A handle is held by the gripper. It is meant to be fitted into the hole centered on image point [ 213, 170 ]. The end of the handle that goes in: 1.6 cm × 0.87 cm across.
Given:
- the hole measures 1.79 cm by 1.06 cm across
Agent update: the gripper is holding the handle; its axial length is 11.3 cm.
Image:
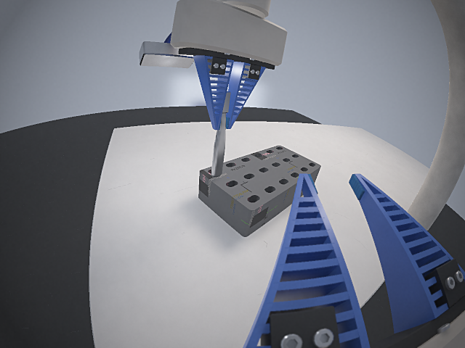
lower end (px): (216, 175)
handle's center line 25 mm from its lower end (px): (218, 159)
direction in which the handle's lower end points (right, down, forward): [-0.13, 0.84, 0.52]
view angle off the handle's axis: 57.2 degrees
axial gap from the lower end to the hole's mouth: 0 mm
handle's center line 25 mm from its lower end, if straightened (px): (218, 159)
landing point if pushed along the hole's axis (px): (216, 176)
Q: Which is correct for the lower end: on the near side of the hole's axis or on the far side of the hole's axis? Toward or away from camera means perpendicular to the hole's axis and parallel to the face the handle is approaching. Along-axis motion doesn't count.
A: near side
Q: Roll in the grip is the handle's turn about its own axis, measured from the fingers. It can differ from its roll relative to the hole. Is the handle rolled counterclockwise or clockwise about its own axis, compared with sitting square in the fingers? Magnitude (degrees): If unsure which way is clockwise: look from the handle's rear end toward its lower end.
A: Hard to tell from this view: somewhere between 32.0 degrees clockwise and 8.0 degrees counterclockwise. I'd look again from closer, or from another side.
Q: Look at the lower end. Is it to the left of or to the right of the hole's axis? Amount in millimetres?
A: 5 mm right
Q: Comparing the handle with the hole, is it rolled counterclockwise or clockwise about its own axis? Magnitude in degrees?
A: Can't tell exactly from this view: probably between 12.0 degrees clockwise and 28.0 degrees counterclockwise. I'd look again from closer, or from another side.
